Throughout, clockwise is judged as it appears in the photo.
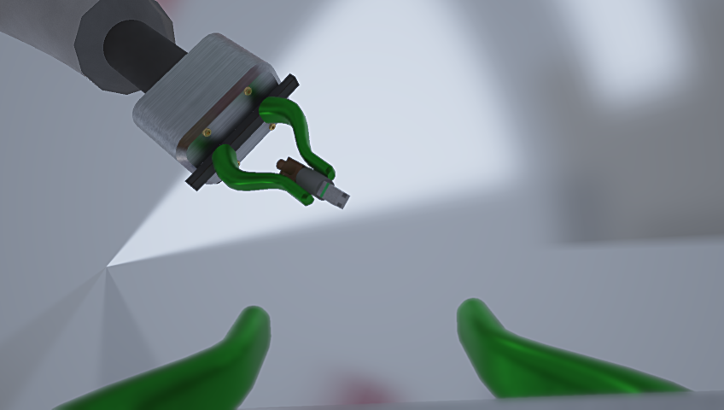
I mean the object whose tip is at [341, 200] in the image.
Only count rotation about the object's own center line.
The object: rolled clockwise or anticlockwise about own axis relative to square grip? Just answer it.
Anticlockwise
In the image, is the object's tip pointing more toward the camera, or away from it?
Toward
